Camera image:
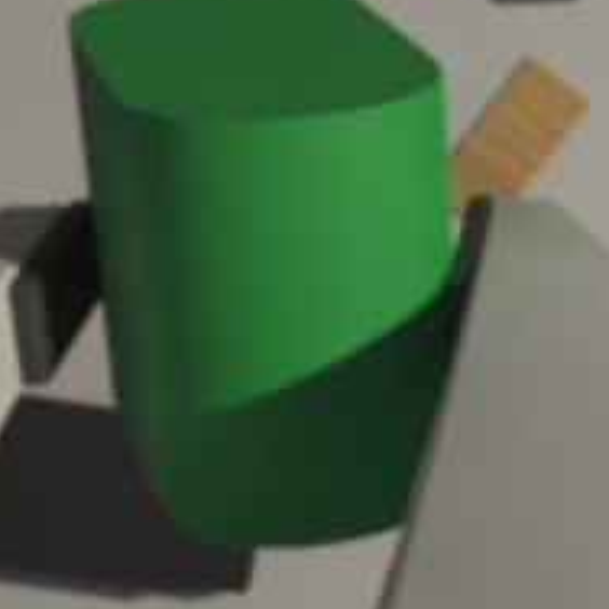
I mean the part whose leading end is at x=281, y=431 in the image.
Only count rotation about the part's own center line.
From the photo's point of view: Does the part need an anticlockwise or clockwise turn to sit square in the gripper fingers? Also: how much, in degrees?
23.1 deg clockwise
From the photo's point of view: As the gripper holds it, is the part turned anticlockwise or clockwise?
anticlockwise
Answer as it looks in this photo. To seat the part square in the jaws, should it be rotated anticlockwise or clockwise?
clockwise
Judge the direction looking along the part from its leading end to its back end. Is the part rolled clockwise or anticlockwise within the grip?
clockwise
